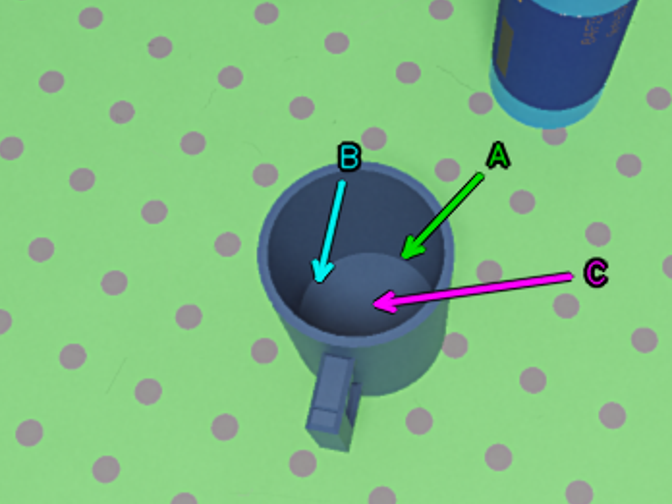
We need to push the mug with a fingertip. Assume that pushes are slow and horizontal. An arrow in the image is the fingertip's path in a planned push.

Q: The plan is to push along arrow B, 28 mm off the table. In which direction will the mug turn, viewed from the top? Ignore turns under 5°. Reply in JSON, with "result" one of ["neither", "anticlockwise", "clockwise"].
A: {"result": "anticlockwise"}
